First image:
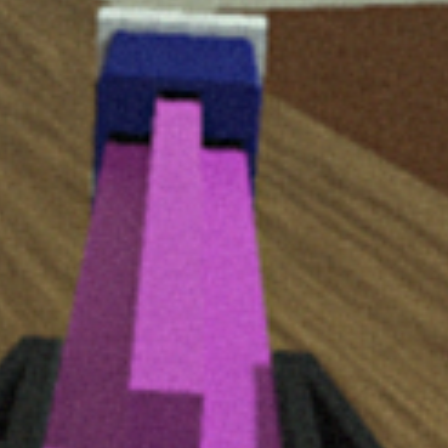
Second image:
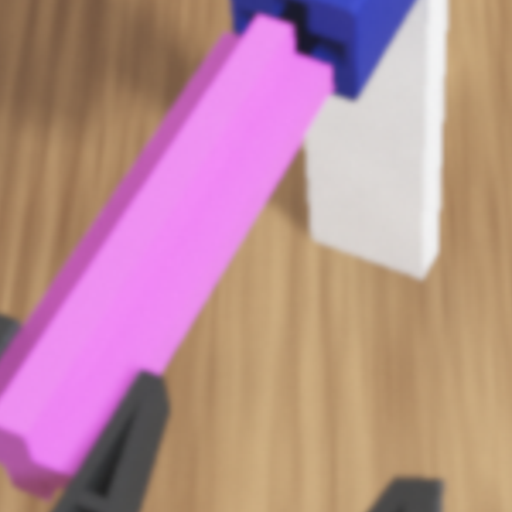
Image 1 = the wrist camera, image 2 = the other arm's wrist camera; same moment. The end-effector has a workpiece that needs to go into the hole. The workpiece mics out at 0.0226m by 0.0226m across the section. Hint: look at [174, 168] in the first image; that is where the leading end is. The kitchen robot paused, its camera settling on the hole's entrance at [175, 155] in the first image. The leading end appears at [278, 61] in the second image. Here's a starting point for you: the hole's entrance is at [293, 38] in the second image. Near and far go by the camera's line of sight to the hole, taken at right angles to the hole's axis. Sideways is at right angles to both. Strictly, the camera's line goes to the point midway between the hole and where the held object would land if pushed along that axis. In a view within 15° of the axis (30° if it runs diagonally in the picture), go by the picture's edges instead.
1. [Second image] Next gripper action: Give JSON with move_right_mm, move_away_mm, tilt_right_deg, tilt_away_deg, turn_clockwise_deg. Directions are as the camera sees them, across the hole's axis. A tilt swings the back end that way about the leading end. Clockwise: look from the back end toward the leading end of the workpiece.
{"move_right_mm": 0.0, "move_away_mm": -0.1, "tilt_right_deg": 0, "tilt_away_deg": 0, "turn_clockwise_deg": 0}

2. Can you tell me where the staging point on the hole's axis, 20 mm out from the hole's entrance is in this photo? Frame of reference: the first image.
[173, 196]

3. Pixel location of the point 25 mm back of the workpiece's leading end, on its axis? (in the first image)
[172, 224]

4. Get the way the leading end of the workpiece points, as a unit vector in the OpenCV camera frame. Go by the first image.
[0.01, -0.29, 0.96]

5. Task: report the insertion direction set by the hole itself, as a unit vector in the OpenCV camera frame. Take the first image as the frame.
[0.01, -0.29, 0.96]

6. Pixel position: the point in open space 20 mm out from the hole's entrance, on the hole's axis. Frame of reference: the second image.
[247, 109]

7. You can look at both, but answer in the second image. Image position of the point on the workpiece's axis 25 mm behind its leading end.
[218, 153]

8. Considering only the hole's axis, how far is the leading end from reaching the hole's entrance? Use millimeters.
6.5 mm

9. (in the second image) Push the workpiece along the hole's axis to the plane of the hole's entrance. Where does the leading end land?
[293, 38]

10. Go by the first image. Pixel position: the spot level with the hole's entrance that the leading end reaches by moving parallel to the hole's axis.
[175, 155]

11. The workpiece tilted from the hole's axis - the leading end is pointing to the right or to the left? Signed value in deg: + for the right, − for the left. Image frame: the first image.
0.0
